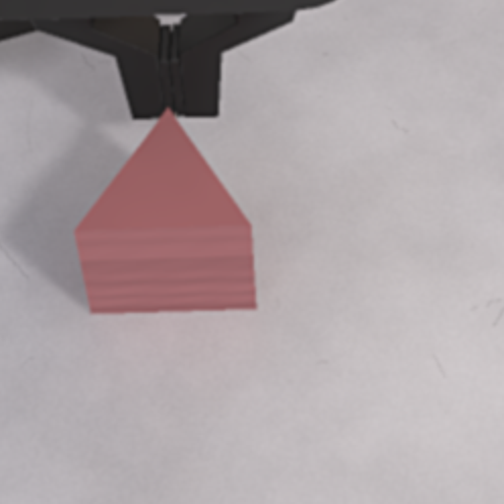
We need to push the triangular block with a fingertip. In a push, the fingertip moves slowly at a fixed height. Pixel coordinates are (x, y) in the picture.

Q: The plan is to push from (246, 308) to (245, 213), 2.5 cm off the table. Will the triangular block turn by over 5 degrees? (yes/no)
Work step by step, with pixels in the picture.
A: In the picture, it goes mostly up.
The center of mass is at (170, 229). Projected to the push's height, it's at (166, 198).
The push's line passes right of the center of mass.
Pushing up, right of the center of mass, turns it counterclockwise.
Answer: yes
